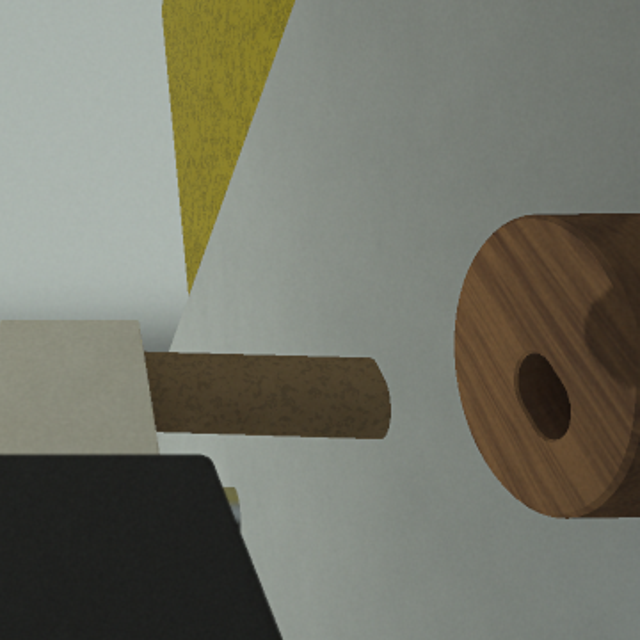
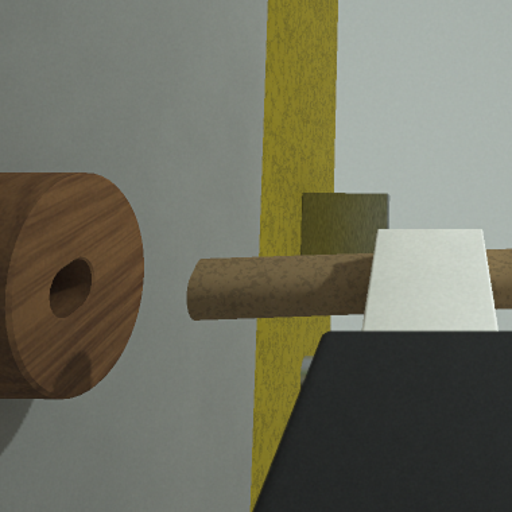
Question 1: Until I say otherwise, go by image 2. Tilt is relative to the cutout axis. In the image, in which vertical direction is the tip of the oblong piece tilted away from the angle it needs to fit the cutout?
Down

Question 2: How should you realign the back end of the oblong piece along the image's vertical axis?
Tilt it down

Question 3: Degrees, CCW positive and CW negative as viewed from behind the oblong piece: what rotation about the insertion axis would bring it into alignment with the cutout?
-12°

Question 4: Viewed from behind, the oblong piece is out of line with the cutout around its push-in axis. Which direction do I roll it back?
Clockwise

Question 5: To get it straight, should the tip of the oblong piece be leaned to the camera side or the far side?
Lean it 3° to the far side.

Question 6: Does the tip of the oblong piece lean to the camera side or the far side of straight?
It leans to the camera side, by 3°.
